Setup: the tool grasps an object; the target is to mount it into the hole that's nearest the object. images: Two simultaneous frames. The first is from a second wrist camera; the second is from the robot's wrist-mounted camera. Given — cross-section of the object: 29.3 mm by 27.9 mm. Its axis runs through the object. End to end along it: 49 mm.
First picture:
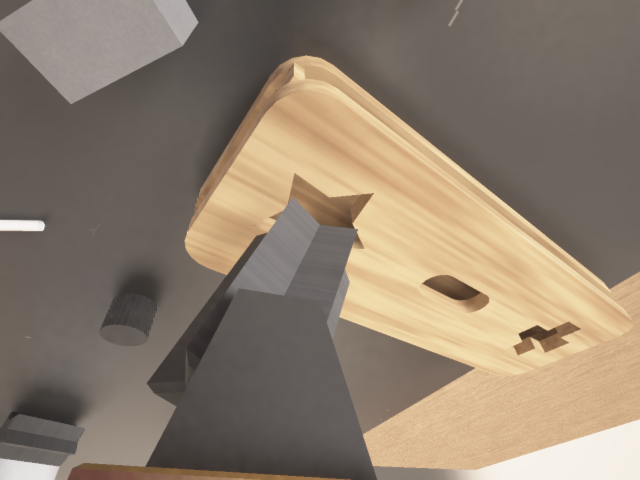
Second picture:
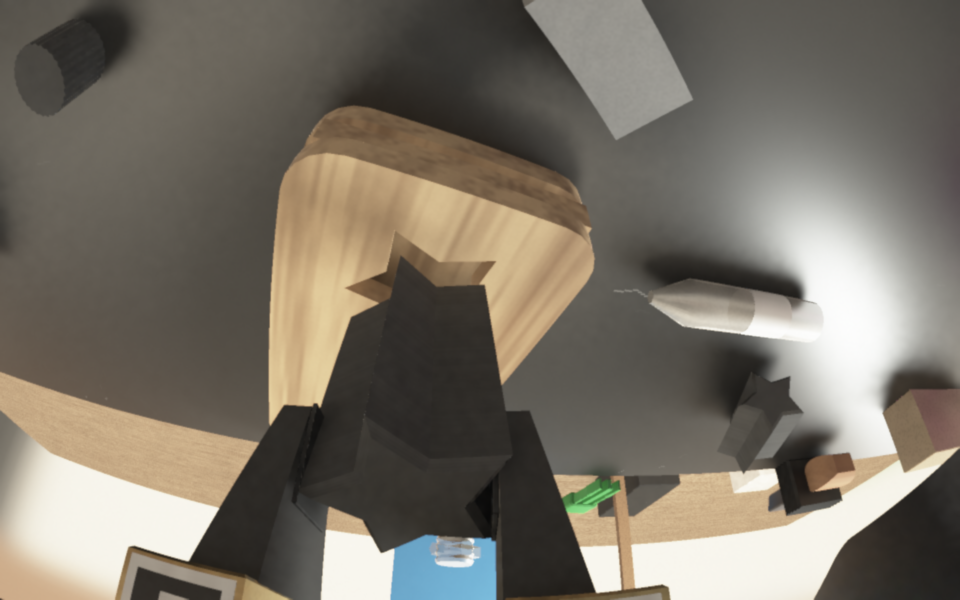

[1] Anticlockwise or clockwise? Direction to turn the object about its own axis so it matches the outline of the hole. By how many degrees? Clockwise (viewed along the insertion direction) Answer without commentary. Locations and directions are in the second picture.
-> anticlockwise, 1°

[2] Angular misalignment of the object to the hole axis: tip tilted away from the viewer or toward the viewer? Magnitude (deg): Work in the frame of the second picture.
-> away, 21°

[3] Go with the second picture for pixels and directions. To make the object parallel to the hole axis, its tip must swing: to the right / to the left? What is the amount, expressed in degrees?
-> right, 1°

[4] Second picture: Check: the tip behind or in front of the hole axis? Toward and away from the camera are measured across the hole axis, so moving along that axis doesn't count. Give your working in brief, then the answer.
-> The second picture: tip at (422, 317), hole at (424, 292)
The first picture: tip at (310, 244), hole at (316, 224)
Let g be the gap along the axis, d the offset away from the second picture's camera, and s the offset to the right in the second picture
s ≈ 0.3 mm
In the second picture it looks 5.3 mm out along the axis: 0.74 g + 0.67 d = 5.3
In the first picture it looks -2.2 mm across the axis (right is positive): 0.89 d + 0.47 s = -2.2
Solving: g = 9.5 mm, d = -2.6 mm
Final answer: in front

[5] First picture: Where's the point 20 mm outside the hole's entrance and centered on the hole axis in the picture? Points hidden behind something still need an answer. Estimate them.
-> (320, 277)

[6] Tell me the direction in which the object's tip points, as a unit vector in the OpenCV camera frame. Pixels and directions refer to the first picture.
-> [0.27, -0.58, 0.77]

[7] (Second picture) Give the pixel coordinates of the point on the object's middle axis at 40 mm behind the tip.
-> (411, 456)

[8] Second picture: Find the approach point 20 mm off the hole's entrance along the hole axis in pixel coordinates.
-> (415, 364)

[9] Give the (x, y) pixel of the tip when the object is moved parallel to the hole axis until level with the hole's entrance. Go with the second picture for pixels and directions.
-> (427, 285)

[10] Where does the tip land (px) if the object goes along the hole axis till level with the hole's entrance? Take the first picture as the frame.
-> (309, 221)
